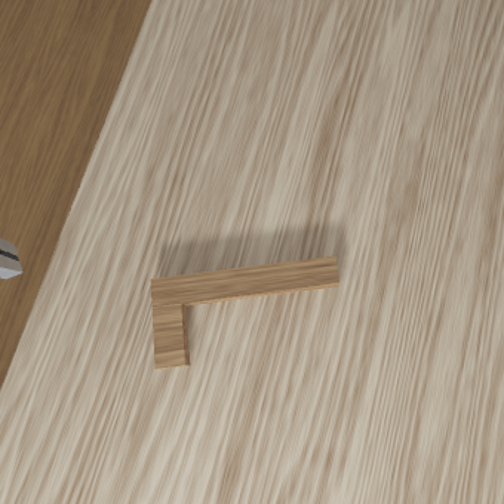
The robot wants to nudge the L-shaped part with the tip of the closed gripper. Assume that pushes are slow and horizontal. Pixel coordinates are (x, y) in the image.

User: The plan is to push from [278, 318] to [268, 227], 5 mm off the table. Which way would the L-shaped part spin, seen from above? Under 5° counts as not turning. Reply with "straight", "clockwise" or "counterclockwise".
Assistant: counterclockwise
